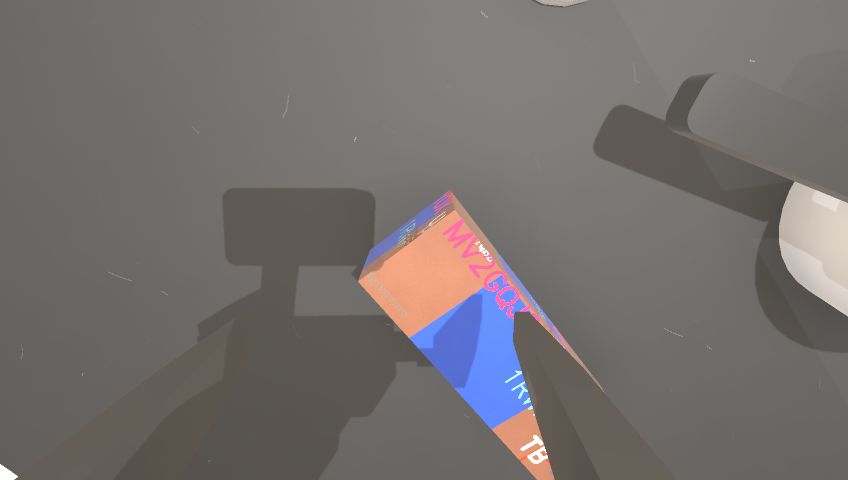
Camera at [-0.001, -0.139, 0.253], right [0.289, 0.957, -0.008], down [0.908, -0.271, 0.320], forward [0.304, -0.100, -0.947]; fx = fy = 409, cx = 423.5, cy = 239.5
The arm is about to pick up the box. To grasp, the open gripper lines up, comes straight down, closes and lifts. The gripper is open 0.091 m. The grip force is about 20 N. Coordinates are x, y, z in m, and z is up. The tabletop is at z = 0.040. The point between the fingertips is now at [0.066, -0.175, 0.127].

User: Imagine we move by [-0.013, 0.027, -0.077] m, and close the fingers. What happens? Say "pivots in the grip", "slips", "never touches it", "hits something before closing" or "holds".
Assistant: slips

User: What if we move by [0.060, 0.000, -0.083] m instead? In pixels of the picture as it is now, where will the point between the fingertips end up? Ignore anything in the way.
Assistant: [430, 339]

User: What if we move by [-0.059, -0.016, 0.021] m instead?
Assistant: [244, 194]
